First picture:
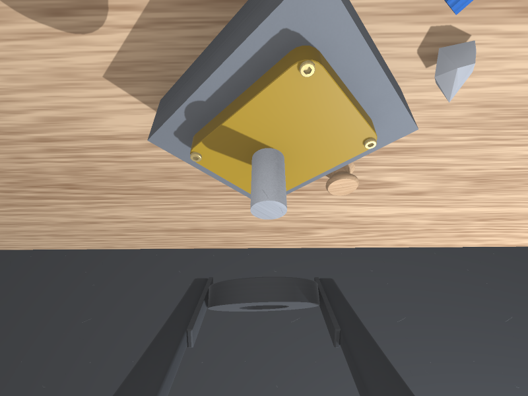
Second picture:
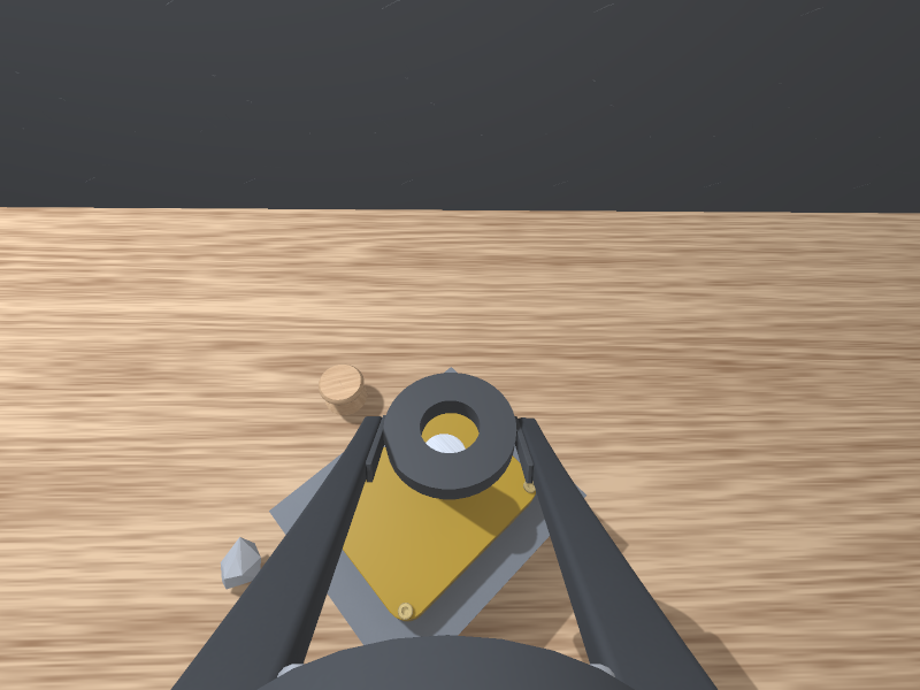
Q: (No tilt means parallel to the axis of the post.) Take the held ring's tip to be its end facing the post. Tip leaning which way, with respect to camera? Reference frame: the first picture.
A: Toward the camera.
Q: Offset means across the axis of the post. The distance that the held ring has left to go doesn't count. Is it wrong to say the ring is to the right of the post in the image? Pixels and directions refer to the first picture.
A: Yes
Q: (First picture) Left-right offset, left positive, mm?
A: 2.8 mm
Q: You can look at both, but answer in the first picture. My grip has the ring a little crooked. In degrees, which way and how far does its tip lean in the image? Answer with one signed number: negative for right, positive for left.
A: 2°
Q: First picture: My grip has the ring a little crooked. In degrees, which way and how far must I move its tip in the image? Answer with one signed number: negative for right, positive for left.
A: -2°
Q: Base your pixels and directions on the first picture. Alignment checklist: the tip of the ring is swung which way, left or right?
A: left
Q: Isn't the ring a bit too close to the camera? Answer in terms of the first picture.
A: Yes
